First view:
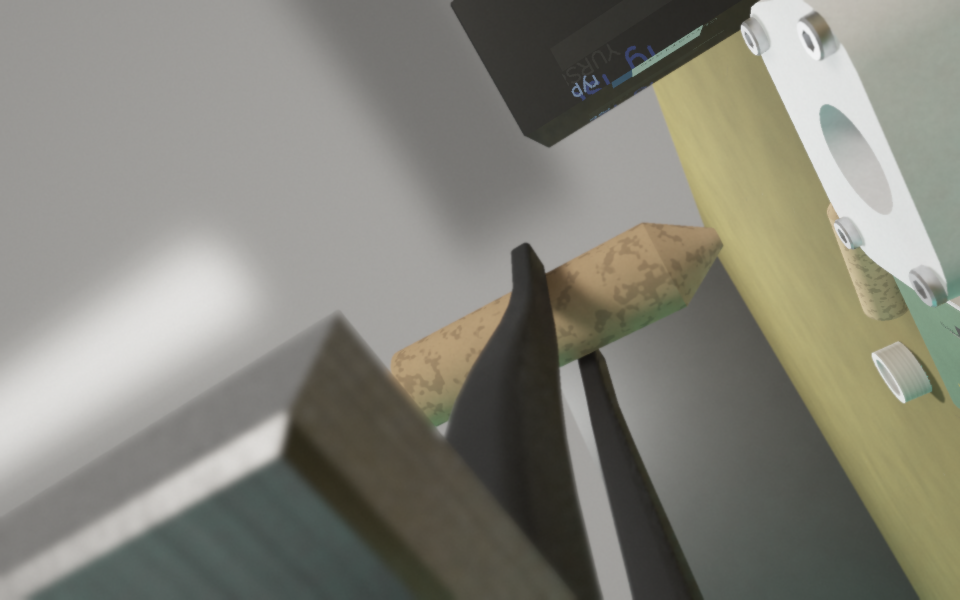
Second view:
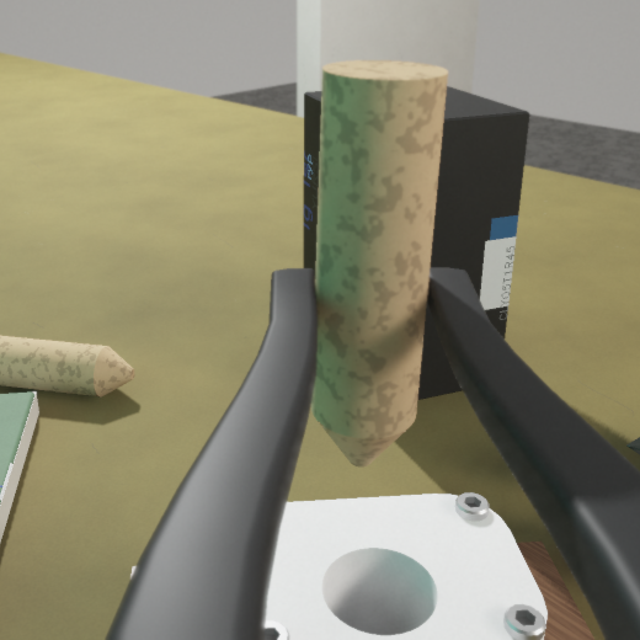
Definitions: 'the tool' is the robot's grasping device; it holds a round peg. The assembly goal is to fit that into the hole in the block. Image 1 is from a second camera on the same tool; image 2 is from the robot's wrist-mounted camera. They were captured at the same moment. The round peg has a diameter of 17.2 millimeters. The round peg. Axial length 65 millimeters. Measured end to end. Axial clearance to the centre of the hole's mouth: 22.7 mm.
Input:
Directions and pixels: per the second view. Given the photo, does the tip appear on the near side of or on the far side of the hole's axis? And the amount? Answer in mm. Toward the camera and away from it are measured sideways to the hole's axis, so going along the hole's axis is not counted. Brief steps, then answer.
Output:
The second view: tip at (360, 460), hole at (379, 588)
The first view: tip at (718, 236), hole at (854, 159)
Let g be the gap along the axis, d the offset away from the second view's camera, and s the offset to the right in the second view
s ≈ -4.2 mm
In the second view it looks 19.8 mm out along the axis: 0.71 g + 0.7 d + 0.01 s = 19.8
In the first view it looks 23.7 mm out along the axis: 0.97 g + 0.22 d - 0.14 s = 23.7
Solving: g = 22.6 mm, d = 5.4 mm
Final answer: Far side, 5.4 mm
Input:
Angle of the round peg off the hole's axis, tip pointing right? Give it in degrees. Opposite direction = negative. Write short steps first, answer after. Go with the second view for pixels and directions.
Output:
Tip at (360, 460)
50 mm back along its center line: (378, 174)
If it were straight, that would be at (370, 174)
The difference has a component of 8.0 px right
At about 6.93 px/mm, that's 8.0 / 6.93 = 1.2 mm
Its back end leans asin(1.2 / 50) = 1° that way, so its tip points left
Final answer: -1
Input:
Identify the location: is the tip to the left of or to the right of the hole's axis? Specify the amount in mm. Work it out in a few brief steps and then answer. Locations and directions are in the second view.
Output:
Tip at (360, 460), hole at (379, 588)
Gap along the axis ≈ 22.7 mm
Pushed straight in, it lands at (356, 565)
Its miss has a component of 23.9 px left
Scale that way ≈ 5.71 px/mm
Offset = 23.9 / 5.71 = 4.2 mm
Final answer: Left, 4.2 mm
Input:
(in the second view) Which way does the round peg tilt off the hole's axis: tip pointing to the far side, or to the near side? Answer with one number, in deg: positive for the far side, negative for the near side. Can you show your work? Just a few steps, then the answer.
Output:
If it were straight, the round peg would be seen about 54° from end-on
It's seen about 54° from end-on
Its back end leans 54 - 54 = 0°
Final answer: 0
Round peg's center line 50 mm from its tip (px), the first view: (478, 357)
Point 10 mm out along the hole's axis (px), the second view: (381, 543)
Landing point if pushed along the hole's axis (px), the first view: (846, 169)
